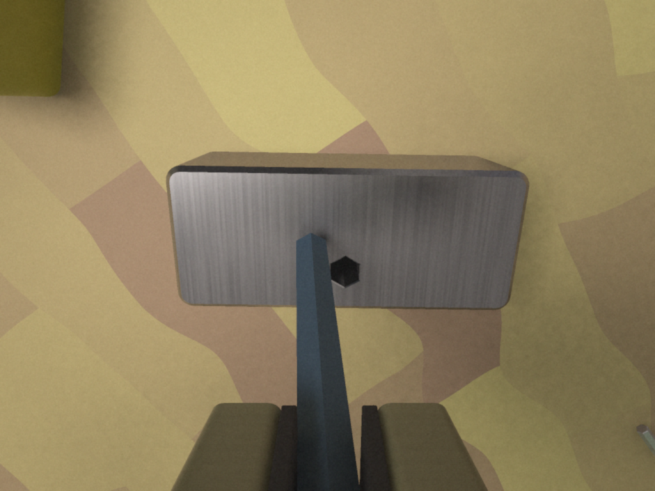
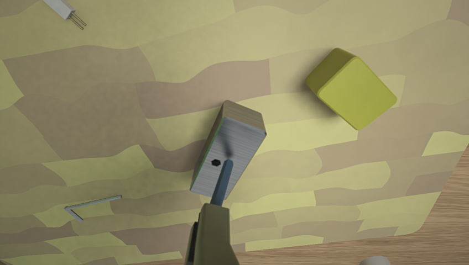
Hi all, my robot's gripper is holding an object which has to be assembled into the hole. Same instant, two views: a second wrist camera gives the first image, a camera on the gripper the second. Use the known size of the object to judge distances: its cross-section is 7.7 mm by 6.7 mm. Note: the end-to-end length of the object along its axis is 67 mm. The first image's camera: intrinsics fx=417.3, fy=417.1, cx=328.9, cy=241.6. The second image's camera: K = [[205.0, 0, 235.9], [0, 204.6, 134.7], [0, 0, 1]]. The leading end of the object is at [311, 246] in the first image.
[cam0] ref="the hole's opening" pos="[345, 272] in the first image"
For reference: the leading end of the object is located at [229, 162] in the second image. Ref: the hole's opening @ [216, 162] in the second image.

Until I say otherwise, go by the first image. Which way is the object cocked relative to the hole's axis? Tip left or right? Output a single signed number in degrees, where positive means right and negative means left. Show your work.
Tip at [311, 246]
50 mm back along its center line: [324, 446]
If it were straight, that would be at [292, 391]
The difference has a component of 31.1 px right
At about 8.5 px/mm, that's 31.1 / 8.5 = 3.7 mm
Its back end leans asin(3.7 / 50) = 4° that way, so its tip points left
Answer: -4
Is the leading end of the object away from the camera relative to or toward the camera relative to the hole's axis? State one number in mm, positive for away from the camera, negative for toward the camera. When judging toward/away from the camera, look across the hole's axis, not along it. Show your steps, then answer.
The first image: tip at [311, 246], hole at [345, 272]
The second image: tip at [229, 162], hole at [216, 162]
Let g be the gap along the axis, d the offset away from the first image's camera, and s the offset to the right in the first image
s ≈ -8.0 mm
In the first image it looks -6.5 mm out along the axis: 0.39 g + 0.92 d + 0.09 s = -6.5
In the second image it looks -1.3 mm out along the axis: 0.67 g - 0.2 d + 0.72 s = -1.3
Solving: g = 4.2 mm, d = -8.1 mm
Answer: -8.1
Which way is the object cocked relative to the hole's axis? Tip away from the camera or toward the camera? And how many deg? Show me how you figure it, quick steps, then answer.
If it were straight, the object would be seen about 19° from end-on
It's seen about 29° from end-on
Its back end leans 29 - 19 = 10° away from the camera, so its tip points toward the camera
Answer: 10 deg toward
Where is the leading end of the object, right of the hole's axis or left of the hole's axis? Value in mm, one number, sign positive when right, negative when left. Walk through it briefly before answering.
Tip at [311, 246], hole at [345, 272]
Gap along the axis ≈ 4.2 mm
Pushed straight in, it lands at [311, 240]
Its miss has a component of 33.4 px left
Scale that way ≈ 4.17 px/mm
Offset = 33.4 / 4.17 = 8.0 mm
Answer: -8.0
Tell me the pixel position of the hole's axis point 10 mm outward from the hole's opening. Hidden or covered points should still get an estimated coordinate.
[346, 289]
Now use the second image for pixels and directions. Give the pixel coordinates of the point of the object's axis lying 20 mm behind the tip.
[223, 181]
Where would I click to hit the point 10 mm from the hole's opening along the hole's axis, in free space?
[215, 171]
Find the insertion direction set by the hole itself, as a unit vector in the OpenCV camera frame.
[-0.02, -0.56, 0.83]
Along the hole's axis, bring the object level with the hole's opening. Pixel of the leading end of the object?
[229, 158]
